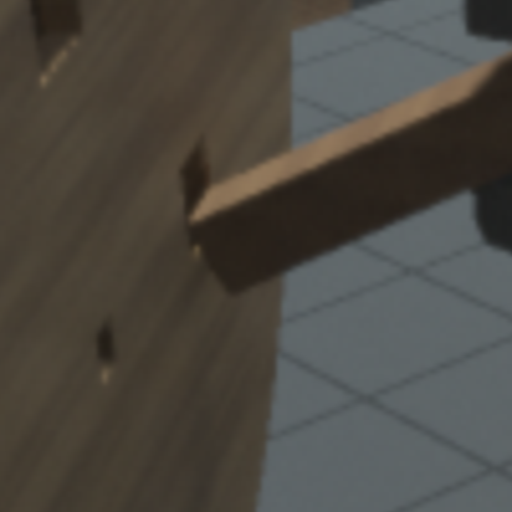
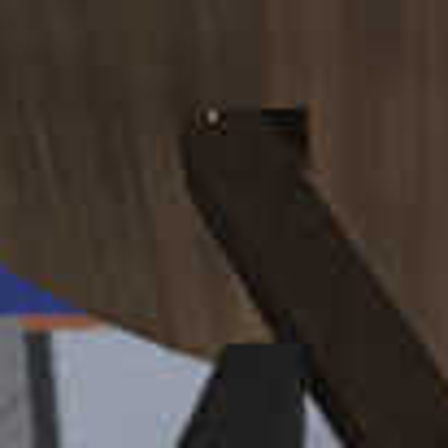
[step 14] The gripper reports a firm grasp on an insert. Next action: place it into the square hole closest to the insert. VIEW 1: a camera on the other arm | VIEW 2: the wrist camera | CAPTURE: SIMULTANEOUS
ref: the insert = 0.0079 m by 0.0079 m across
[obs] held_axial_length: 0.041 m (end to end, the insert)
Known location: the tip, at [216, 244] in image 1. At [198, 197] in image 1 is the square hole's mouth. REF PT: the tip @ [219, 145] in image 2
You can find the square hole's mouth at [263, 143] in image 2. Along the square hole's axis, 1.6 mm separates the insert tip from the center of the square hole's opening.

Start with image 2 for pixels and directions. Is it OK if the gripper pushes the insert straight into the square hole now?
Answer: Not yet. Tilt the insert's tail end 23 deg left and 3 deg to the far side, pivoting on its tip. Shift the insert 4 mm right and 1 mm to the far side. Then slide it straight in.
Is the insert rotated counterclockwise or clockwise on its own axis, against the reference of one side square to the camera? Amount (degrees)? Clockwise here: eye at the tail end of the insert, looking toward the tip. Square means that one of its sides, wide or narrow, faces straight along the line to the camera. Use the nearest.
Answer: clockwise, 17 deg
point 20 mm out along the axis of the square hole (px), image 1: [411, 192]
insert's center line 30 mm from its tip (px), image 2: [368, 376]
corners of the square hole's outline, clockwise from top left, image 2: [215, 114], [305, 109], [310, 170], [224, 175]
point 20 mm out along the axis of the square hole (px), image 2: [268, 308]
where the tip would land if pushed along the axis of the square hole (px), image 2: [219, 133]
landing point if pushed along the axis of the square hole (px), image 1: [199, 244]
